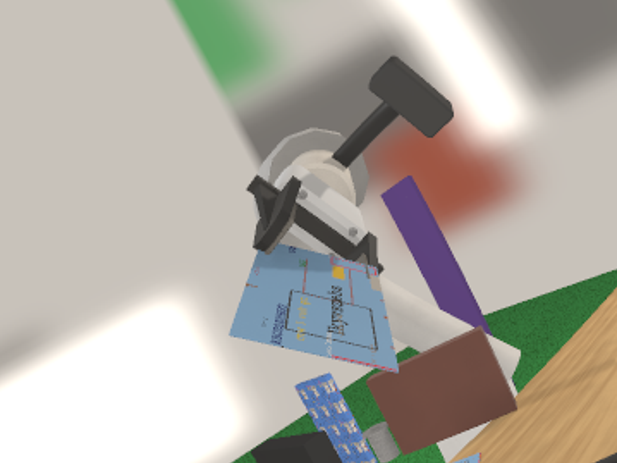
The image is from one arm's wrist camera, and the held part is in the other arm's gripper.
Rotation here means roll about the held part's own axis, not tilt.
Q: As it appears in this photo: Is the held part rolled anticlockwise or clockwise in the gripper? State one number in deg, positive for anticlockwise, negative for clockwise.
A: 23
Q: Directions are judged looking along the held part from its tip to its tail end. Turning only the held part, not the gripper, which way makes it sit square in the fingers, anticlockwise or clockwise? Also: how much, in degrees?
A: 23° clockwise
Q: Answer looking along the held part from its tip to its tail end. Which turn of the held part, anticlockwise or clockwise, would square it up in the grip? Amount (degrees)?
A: 23° clockwise
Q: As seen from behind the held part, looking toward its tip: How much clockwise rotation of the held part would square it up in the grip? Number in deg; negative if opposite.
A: -23
